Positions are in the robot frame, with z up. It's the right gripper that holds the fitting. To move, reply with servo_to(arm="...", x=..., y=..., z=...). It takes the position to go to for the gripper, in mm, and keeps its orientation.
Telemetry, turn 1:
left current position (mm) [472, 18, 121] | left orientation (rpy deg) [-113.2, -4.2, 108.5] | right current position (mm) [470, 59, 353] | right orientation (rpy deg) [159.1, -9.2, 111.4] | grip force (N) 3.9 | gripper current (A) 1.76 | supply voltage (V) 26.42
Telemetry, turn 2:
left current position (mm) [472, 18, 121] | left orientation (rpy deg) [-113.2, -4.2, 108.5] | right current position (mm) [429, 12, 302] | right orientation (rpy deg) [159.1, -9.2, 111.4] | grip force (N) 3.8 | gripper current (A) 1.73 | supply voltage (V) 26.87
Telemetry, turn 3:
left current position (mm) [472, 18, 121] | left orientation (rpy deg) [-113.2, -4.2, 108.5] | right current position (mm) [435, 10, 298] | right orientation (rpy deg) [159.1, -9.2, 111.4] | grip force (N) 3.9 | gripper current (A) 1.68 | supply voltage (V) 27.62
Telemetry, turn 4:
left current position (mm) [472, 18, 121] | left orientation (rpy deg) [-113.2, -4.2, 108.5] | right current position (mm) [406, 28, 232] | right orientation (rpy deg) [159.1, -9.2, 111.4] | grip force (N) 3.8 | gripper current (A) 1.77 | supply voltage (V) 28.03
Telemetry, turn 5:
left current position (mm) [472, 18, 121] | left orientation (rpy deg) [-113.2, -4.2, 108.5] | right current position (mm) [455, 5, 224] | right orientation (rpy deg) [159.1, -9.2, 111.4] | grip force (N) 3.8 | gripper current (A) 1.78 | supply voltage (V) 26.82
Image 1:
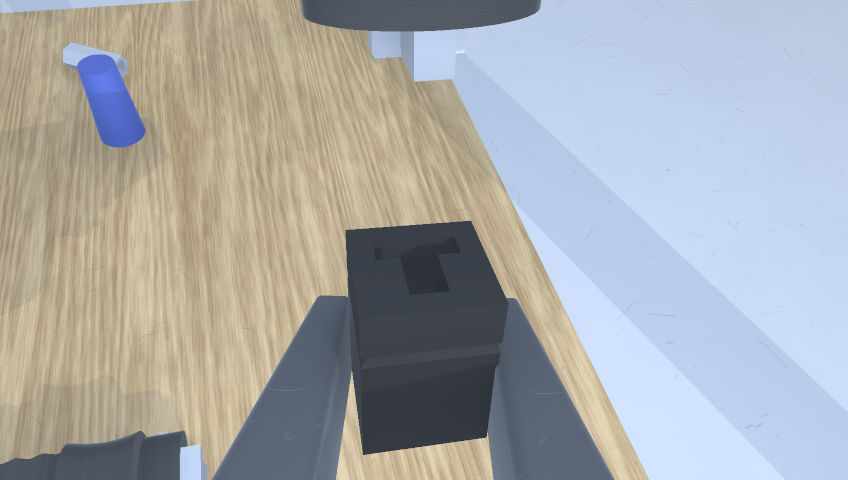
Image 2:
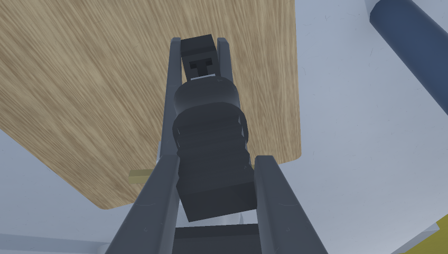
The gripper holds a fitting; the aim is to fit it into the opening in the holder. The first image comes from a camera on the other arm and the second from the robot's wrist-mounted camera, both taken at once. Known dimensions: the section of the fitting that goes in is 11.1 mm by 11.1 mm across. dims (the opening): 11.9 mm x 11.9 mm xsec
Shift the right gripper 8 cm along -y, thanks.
servo_to(arm="right", x=455, y=-75, z=224)
